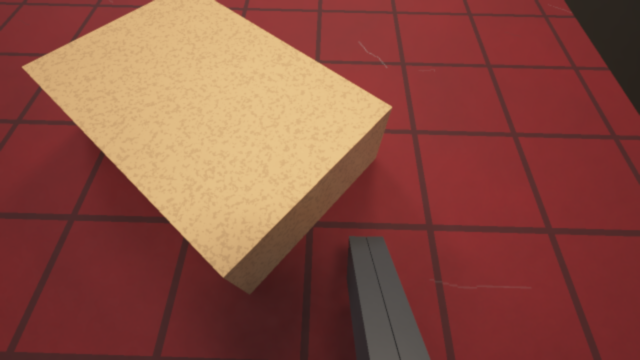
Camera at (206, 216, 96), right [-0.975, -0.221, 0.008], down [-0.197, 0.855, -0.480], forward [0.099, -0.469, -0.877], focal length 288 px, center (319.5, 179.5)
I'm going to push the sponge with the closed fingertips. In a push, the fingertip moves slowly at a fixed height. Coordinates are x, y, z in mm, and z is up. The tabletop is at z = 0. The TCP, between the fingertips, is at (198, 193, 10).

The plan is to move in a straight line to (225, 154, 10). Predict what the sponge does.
It slides, and turns counterclockwise by about 15° (seen from above).

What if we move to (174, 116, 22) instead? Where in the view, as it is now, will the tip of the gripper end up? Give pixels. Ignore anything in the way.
(461, 65)

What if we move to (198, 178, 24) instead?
(378, 195)
